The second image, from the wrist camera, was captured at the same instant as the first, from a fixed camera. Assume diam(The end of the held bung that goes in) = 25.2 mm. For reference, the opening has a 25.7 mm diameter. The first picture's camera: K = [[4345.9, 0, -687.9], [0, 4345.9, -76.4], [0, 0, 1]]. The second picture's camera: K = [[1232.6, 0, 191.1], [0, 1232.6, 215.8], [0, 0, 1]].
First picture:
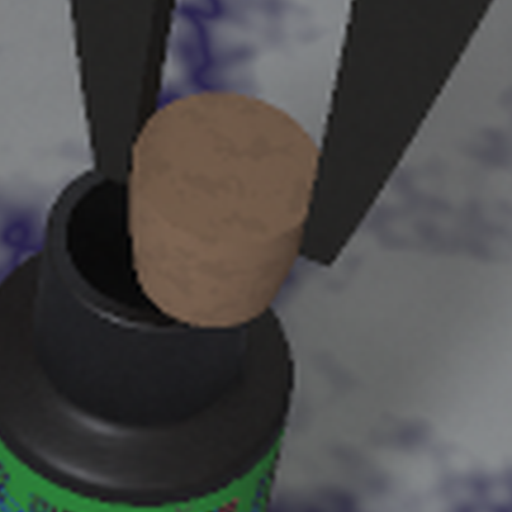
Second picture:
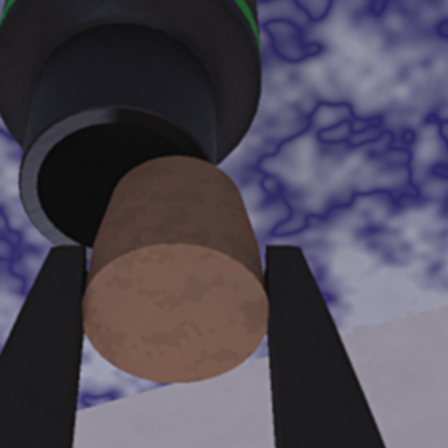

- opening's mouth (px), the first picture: (153, 240)
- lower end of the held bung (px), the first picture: (208, 267)
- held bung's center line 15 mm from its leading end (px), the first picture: (219, 207)
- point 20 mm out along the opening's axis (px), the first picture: (166, 159)
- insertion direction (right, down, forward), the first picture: [0.05, 0.64, 0.77]
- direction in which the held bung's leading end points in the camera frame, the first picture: [0.05, 0.64, 0.77]
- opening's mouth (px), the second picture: (117, 190)
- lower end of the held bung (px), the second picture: (177, 211)
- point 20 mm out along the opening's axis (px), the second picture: (110, 272)
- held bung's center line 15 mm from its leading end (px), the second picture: (176, 272)
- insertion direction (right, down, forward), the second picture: [0.00, -0.61, 0.79]
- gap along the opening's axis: 2 mm
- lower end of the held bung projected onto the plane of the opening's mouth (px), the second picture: (177, 202)
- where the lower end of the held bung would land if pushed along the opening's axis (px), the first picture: (206, 276)
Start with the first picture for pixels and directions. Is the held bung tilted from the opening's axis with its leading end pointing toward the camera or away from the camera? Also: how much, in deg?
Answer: 0°
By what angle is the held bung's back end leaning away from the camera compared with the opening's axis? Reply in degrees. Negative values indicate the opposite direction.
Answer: 0
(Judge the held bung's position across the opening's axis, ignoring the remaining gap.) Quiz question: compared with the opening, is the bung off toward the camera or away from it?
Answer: Toward it
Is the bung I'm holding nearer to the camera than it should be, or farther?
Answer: It's nearer than it should be.
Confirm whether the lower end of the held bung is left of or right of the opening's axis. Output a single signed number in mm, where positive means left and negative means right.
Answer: -8
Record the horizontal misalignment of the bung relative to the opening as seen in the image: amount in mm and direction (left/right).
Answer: 8 mm right
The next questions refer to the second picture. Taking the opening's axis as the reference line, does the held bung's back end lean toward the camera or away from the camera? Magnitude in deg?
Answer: 0°
